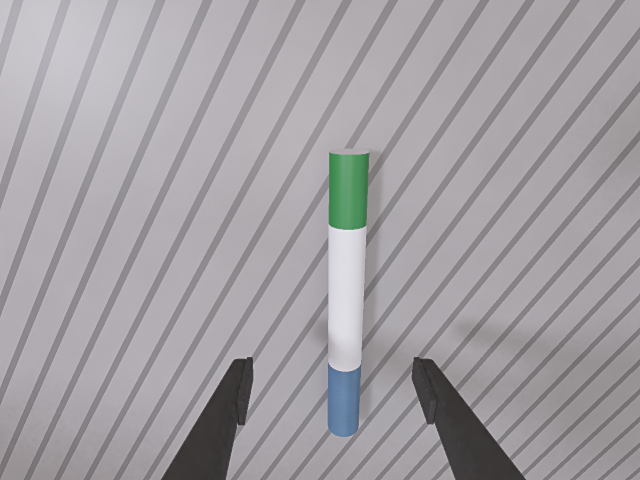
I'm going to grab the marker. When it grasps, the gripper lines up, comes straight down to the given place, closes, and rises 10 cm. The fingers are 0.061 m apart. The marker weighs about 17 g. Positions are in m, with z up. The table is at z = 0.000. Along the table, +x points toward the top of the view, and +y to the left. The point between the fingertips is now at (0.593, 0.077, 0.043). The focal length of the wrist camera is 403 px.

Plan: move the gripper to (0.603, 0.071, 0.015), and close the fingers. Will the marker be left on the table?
Yes

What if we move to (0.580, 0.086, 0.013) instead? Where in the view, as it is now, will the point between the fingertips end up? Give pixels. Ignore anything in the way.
(309, 348)

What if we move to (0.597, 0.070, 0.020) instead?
(348, 326)

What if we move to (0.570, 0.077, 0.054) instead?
(334, 438)
